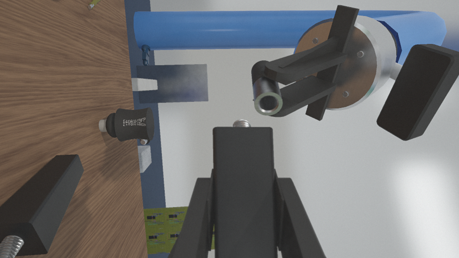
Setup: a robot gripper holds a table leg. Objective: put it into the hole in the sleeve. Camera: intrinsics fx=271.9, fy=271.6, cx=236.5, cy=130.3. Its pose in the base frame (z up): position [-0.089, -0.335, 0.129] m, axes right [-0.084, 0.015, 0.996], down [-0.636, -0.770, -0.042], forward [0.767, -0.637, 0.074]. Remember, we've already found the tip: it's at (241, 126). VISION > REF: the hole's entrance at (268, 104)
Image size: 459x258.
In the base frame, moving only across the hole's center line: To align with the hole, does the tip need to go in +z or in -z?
+z

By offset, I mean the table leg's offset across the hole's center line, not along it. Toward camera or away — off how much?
2.8 mm toward the camera.

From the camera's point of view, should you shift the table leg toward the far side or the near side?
The far side

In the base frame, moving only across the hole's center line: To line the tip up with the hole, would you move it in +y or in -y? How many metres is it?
-y, 0.0007 m

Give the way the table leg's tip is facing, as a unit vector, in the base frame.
[1.00, 0.01, 0.08]

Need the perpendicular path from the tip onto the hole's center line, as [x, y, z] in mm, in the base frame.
[-1.3, -0.7, 16.0]

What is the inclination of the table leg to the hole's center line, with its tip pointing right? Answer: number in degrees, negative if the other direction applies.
0
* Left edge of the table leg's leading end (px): (232, 127)
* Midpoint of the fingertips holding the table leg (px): (243, 191)
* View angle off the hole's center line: 35°
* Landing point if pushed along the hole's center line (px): (241, 103)
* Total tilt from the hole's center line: 0°
